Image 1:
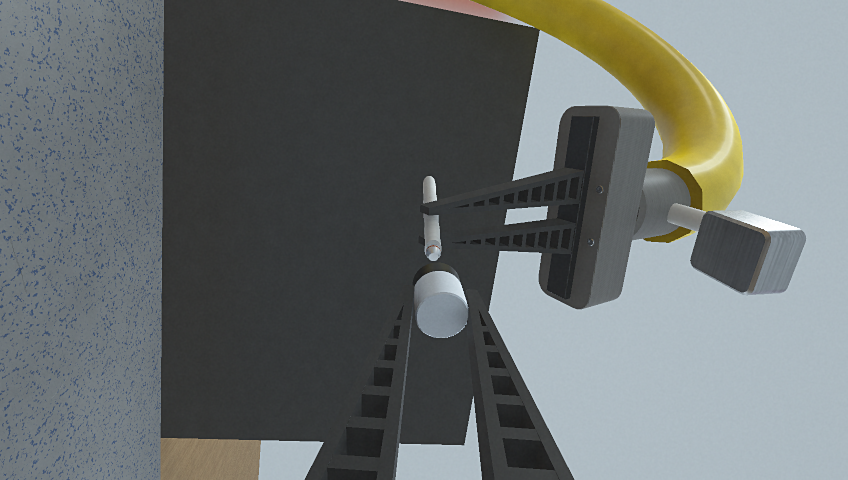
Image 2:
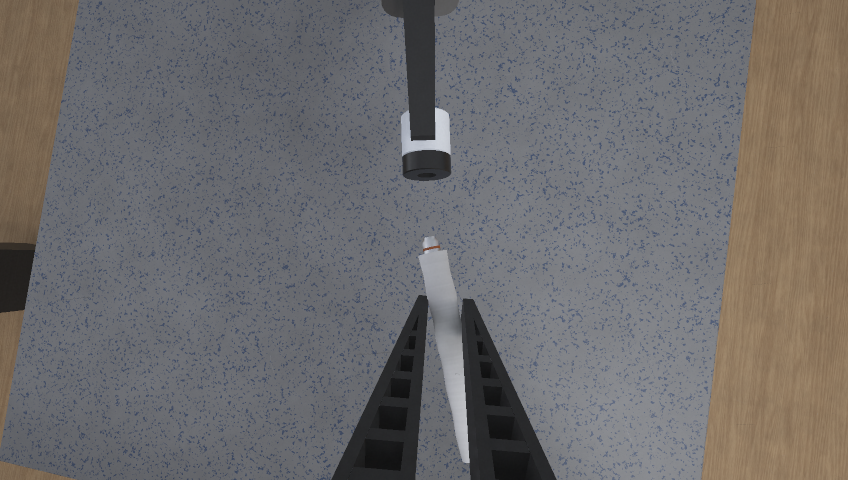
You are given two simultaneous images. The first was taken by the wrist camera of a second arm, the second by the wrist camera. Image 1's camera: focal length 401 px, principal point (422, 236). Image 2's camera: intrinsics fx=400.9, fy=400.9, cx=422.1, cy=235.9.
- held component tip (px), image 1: (433, 257)
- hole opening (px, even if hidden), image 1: (436, 283)
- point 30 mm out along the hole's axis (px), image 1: (430, 252)
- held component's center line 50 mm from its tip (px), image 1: (430, 206)
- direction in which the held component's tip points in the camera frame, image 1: [0.01, 0.54, -0.84]
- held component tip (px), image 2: (429, 237)
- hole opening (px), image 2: (426, 175)
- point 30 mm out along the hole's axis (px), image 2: (429, 251)
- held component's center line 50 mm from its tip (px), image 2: (457, 369)
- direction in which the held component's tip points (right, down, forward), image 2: [-0.20, -0.97, 0.14]
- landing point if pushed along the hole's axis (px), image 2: (427, 174)
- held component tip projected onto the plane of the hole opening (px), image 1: (439, 283)
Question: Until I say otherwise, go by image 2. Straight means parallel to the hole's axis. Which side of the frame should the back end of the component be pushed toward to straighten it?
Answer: Left
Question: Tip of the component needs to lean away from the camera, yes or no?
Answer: No
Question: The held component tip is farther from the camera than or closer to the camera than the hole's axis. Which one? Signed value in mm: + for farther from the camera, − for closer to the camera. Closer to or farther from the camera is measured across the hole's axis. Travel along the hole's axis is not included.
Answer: -1.2
